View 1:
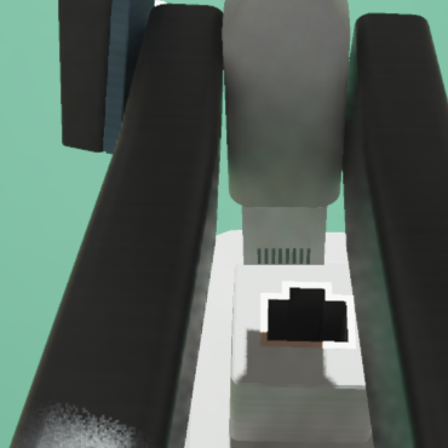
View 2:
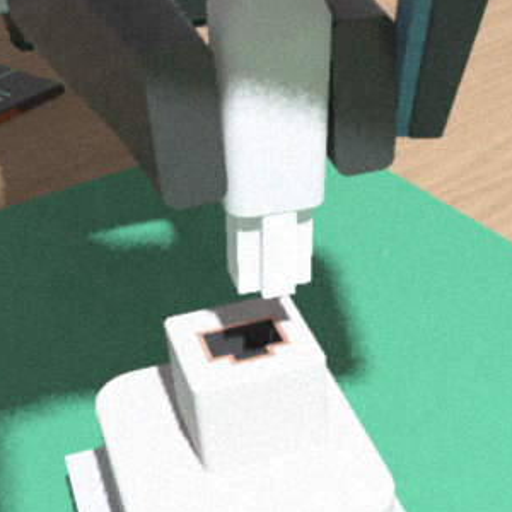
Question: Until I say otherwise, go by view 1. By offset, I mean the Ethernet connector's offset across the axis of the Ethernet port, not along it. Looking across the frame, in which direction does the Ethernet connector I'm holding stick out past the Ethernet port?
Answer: To the left.

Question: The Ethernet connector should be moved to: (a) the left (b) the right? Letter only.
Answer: b

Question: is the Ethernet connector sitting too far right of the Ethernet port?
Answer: no

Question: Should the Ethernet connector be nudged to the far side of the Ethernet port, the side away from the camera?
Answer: No

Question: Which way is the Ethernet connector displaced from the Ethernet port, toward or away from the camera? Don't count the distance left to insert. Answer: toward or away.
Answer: away

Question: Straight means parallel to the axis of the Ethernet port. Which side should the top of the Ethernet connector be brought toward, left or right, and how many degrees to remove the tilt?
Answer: Right, 3.5°

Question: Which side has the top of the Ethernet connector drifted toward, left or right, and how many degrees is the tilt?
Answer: Left, 3.5°

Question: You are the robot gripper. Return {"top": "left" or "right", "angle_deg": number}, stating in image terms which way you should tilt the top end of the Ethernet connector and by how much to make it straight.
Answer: {"top": "right", "angle_deg": 3.5}

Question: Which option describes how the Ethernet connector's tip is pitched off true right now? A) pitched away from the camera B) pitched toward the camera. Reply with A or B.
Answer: B

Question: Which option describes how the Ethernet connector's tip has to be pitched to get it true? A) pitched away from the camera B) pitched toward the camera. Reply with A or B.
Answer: A

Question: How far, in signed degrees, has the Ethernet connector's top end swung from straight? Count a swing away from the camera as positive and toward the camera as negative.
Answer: +4.2°
